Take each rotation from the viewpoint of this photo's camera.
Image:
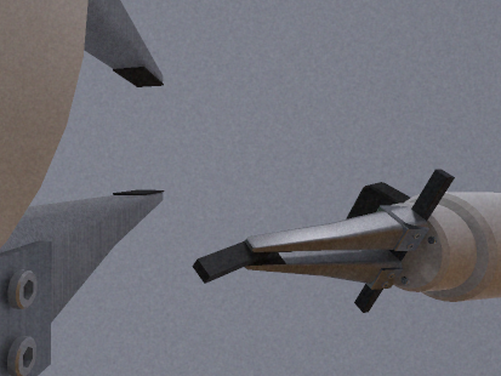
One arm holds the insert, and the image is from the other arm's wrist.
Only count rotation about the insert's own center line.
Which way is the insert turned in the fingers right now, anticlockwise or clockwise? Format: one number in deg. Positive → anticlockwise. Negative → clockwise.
-13
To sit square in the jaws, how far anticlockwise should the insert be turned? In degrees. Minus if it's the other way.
13
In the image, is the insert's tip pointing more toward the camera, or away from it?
toward
